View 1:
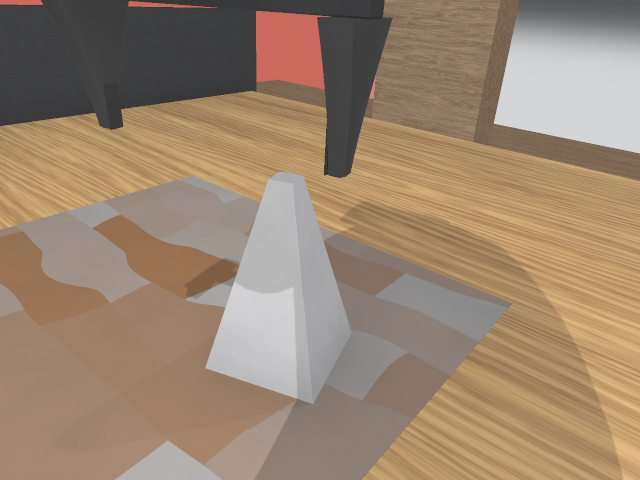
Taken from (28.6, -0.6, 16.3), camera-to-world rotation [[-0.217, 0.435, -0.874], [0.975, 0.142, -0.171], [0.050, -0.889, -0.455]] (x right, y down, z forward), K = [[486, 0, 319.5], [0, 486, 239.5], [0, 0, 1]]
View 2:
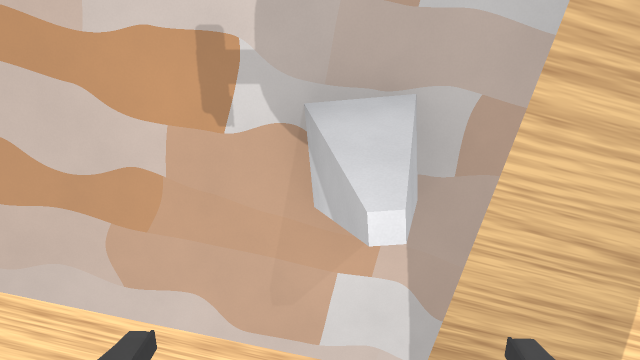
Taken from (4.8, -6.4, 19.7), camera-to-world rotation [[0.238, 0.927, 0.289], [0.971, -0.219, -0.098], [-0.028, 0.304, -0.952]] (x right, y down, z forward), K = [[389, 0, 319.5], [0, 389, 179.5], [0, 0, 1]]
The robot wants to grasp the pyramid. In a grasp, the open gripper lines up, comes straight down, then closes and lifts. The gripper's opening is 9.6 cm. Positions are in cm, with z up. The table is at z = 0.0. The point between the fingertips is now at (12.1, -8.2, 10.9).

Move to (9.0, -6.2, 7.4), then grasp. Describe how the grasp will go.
It's held firmly, and lifts cleanly.
